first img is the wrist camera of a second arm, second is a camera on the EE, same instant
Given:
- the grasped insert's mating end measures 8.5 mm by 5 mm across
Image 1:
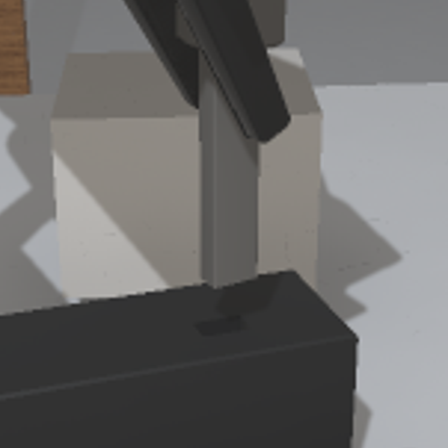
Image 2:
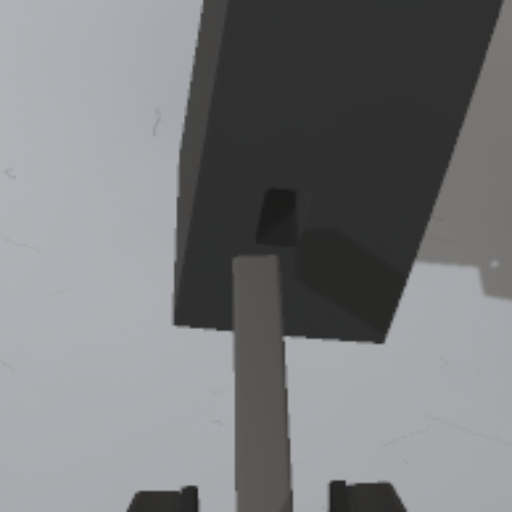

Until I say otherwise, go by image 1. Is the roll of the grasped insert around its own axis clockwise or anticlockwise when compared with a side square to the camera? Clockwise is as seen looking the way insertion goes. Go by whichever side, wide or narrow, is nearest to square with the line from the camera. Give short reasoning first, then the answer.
Across its tip, its midline runs from (206,283) to (250,271)
Square to the camera, that would run from (203,277) to (254,277)
So it's rolled about 31° anticlockwise
Answer: Anticlockwise
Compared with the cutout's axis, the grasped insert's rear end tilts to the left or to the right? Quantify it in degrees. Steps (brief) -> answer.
Tip at (228,277)
20 mm back along its center line: (229,165)
If it were straight, that would be at (229,165)
The difference has a component of 0.0 px to the left
At about 6.3 px/mm, that's 0.0 / 6.3 = 0.0 mm
Its rear end leans asin(0.0 / 20) = 0° that way
Answer: 0°
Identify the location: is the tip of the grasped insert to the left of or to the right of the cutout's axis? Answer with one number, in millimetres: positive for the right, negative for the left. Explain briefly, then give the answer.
Tip at (228,277), cutout at (222,326)
Gap along the axis ≈ 11.0 mm
Pushed straight in, it lands at (228,334)
Its miss has a component of 6.6 px to the right
Scale that way ≈ 5.82 px/mm
Offset = 6.6 / 5.82 = 1.1 mm
Answer: 1.1
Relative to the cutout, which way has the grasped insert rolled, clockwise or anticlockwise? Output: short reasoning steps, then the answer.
Across its tip, its midline runs from (206,283) to (250,271)
Matched to the cutout, that would run from (204,281) to (252,273)
So it's rolled about 11° anticlockwise
Answer: Anticlockwise
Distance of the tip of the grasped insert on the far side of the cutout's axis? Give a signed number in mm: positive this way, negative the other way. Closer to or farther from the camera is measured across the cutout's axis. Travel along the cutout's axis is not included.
-3.1
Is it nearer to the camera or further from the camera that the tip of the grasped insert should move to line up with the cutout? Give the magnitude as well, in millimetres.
3.1 mm further
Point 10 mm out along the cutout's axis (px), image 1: (222,274)
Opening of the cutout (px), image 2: (282,218)
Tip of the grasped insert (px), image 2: (257,283)
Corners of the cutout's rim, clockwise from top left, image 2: (266,187), (313,192), (298,248), (253,243)
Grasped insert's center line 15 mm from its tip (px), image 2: (260,391)
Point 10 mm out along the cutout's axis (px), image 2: (286,279)
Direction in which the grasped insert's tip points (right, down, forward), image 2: [0.02, -0.60, 0.80]
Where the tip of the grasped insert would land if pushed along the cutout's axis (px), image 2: (254,215)
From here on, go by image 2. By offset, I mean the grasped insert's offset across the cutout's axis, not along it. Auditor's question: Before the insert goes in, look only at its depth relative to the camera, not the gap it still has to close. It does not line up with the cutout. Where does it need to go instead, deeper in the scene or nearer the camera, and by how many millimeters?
Deeper in the scene, 0.7 mm
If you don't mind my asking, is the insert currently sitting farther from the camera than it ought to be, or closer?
closer
